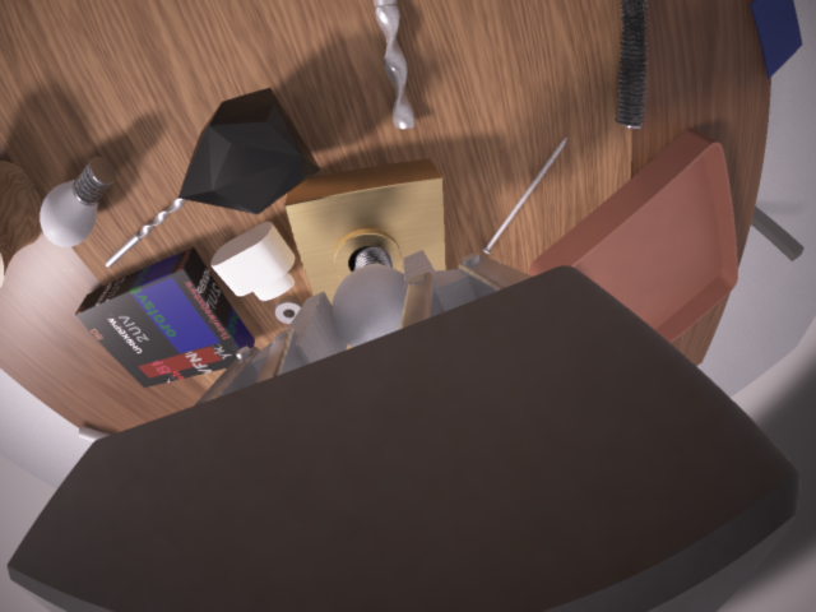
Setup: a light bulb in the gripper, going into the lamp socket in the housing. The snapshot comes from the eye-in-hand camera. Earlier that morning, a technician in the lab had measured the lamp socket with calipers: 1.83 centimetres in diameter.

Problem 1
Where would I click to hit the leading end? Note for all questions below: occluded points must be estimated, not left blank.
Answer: (373, 262)
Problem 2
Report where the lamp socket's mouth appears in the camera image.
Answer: (368, 262)
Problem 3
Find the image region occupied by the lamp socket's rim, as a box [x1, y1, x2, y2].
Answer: [348, 245, 387, 278]
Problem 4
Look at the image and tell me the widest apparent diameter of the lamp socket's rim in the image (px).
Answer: 40 px
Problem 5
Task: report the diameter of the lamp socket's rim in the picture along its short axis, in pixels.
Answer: 32 px
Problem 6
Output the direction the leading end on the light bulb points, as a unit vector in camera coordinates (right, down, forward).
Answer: [-0.10, -0.56, 0.83]
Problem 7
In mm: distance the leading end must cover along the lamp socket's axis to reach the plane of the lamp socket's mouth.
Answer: 1.3 mm
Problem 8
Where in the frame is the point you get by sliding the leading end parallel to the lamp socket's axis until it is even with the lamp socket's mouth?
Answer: (373, 261)
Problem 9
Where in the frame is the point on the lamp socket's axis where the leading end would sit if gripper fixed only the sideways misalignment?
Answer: (368, 264)
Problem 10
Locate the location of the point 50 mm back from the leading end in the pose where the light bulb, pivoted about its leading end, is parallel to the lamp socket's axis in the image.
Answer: (387, 345)
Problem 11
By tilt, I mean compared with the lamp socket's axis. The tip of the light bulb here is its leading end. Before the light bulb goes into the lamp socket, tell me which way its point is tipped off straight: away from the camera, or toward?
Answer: Away
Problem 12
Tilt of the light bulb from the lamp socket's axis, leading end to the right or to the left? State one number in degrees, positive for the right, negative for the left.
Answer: 3
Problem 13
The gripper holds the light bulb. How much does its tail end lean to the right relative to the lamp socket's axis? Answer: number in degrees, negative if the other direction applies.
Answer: -3
